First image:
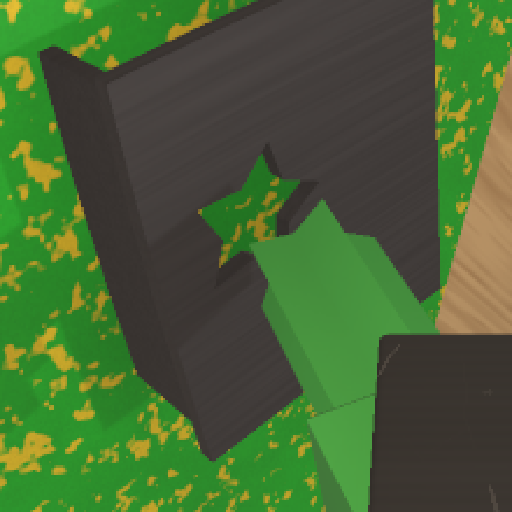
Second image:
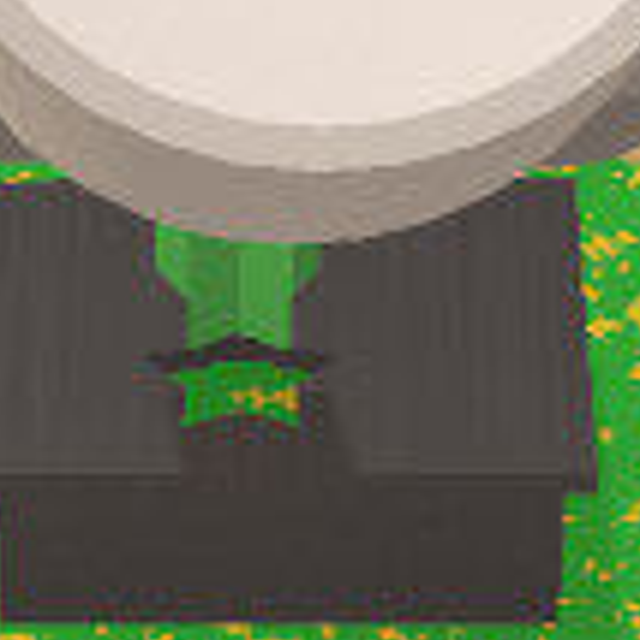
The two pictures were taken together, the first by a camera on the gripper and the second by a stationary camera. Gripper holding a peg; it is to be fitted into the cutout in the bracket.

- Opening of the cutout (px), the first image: [258, 218]
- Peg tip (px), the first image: [309, 258]
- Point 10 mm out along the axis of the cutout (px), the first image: [300, 243]
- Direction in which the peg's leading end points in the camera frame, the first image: [-0.44, -0.63, 0.64]
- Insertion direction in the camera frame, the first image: [-0.75, -0.45, 0.48]
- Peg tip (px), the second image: [237, 291]
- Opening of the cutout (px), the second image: [240, 374]
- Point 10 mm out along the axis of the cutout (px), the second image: [241, 310]
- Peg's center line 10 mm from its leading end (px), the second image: [238, 248]
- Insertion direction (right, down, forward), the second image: [0.02, 0.70, 0.71]
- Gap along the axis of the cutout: 14.2 mm
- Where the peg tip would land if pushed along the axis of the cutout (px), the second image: [236, 383]
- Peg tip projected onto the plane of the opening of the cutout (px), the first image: [249, 221]
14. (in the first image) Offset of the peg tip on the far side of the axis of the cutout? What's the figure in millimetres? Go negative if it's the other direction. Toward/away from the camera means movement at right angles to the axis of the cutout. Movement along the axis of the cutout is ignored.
-1.5
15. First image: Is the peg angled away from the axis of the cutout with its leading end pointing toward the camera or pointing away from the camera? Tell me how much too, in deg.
13° away
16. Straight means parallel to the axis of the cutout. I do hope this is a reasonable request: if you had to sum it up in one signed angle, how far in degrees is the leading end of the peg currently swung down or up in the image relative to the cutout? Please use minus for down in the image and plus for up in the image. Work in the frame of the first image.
+18°
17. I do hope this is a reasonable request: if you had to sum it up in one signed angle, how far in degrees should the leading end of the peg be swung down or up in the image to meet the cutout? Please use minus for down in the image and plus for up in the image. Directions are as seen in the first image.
-18°
